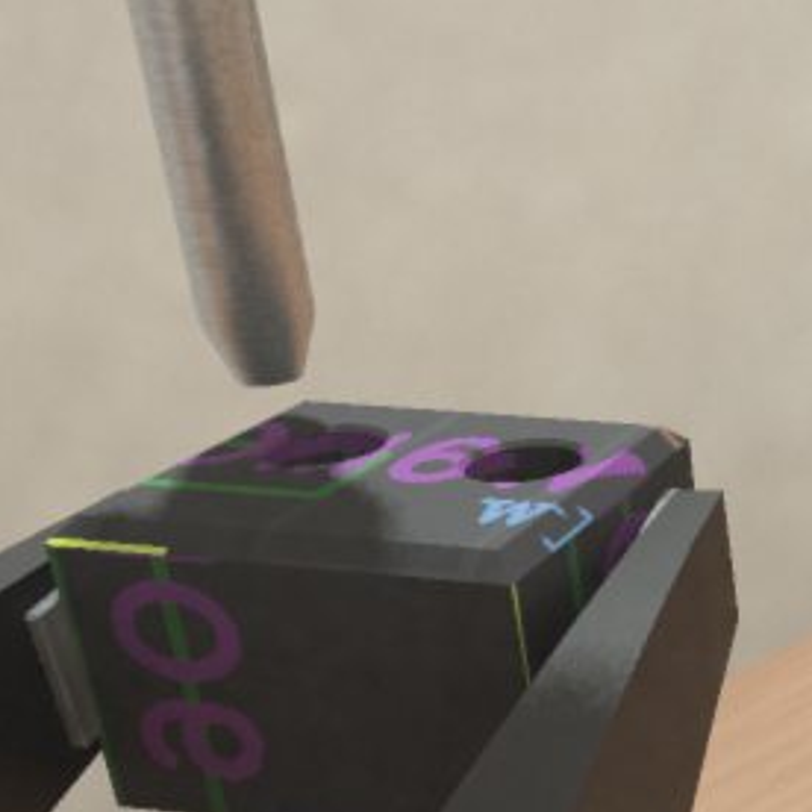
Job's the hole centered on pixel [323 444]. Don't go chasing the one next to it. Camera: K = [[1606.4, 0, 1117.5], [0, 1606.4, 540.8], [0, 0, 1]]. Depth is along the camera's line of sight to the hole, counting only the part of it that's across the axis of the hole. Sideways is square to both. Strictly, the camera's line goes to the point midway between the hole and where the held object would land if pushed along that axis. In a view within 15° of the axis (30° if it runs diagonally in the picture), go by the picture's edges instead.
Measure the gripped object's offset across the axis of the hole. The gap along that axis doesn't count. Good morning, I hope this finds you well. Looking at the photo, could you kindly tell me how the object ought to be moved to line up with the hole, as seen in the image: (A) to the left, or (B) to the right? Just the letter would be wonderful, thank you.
B
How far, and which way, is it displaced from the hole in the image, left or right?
4 mm left
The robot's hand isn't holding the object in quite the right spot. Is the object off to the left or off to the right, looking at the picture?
It's off to the left.
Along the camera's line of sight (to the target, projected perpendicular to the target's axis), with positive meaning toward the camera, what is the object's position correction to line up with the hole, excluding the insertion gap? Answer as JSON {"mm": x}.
{"mm": 11}
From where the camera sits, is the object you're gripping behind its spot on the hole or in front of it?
Behind
